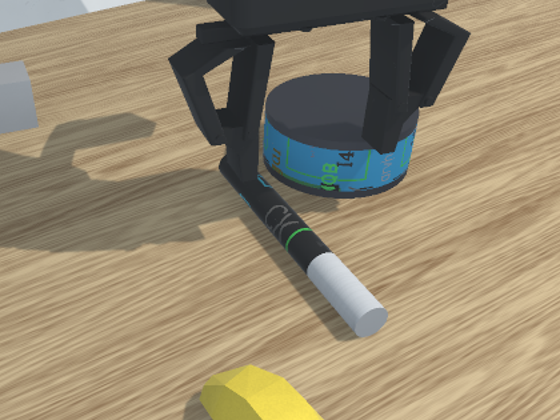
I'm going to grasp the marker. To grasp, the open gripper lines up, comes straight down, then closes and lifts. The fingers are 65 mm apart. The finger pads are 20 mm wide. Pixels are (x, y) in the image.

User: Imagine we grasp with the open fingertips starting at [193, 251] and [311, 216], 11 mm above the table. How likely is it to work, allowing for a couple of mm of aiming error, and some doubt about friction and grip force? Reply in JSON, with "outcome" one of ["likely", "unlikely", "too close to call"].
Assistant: {"outcome": "too close to call"}
